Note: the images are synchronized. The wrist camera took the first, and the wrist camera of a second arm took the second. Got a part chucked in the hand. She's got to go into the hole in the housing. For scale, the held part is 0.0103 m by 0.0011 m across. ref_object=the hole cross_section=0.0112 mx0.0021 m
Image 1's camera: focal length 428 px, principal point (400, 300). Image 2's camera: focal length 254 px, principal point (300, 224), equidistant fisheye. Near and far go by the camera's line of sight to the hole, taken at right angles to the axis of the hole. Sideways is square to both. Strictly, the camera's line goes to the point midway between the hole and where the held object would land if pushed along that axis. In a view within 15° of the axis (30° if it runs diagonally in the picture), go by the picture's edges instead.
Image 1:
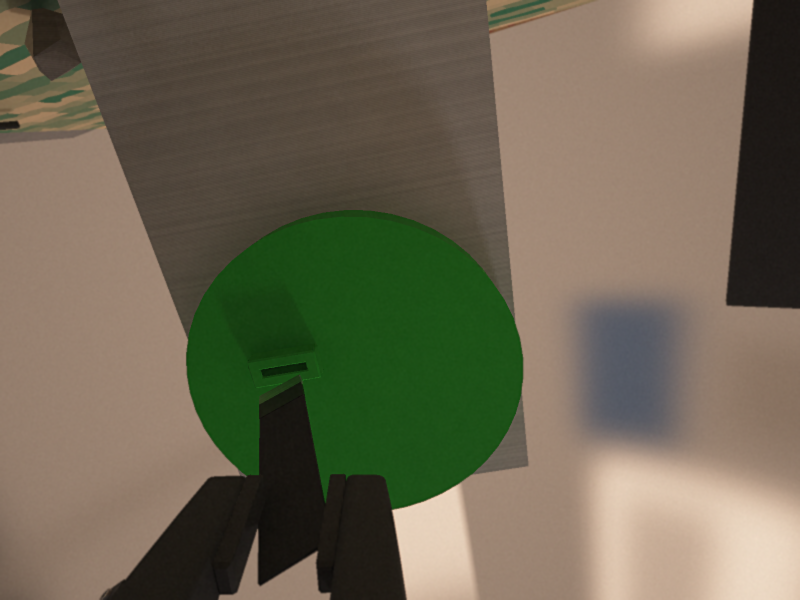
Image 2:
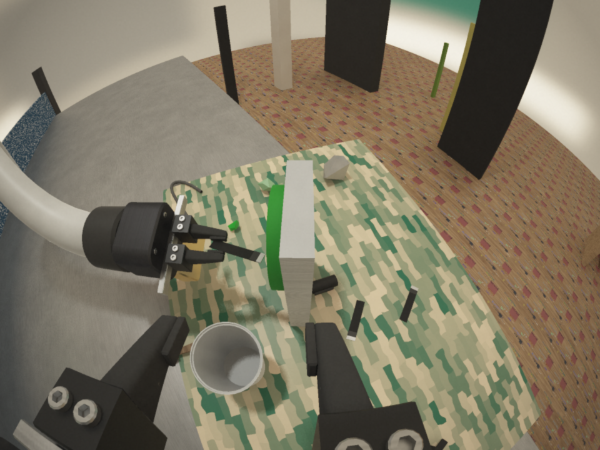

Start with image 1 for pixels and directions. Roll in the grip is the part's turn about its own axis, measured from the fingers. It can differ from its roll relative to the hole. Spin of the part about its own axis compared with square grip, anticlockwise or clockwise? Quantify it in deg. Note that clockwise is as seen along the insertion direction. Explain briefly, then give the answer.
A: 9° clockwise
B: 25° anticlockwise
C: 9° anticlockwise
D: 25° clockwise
Across its leading end, its midline runs from (260, 397) to (300, 375)
Square in the fingers, that would run from (257, 389) to (303, 384)
So it's rolled about 25° anticlockwise
Final answer: B
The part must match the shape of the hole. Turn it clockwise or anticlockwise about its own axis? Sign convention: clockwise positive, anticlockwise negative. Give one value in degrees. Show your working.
Across its leading end, its midline runs from (260, 397) to (300, 375)
Matched to the hole, that would run from (258, 393) to (302, 380)
So it's rolled about 14° anticlockwise
Final answer: +14
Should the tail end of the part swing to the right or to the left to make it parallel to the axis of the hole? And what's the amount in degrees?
Left, 13°
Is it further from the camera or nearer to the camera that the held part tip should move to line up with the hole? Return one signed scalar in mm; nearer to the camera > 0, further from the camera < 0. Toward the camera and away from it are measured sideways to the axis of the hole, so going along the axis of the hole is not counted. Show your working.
Image 1: leading end at (280, 386), hole at (283, 370)
Image 2: leading end at (262, 258), hole at (268, 259)
Let g be the gap along the axis, d the offset away from image 1's camera, and s the offset to the right in image 1
s ≈ 1.0 mm
In image 1 it looks 3.8 mm out along the axis: 0.53 g + 0.85 d - 0.01 s = 3.8
In image 2 it looks 4.8 mm out along the axis: 0.99 g + 0.14 d + 0.02 s = 4.8
Solving: g = 4.6 mm, d = 1.6 mm
Final answer: +1.6
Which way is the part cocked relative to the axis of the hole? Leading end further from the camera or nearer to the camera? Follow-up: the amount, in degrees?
Further, 11°
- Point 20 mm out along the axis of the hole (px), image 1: (259, 420)
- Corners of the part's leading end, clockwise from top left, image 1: (259, 396), (299, 374), (301, 377), (261, 399)
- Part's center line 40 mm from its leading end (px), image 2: (221, 246)
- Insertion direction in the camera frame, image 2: [1.00, 0.01, -0.02]
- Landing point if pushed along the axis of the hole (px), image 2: (268, 258)
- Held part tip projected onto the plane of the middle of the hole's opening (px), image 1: (285, 376)
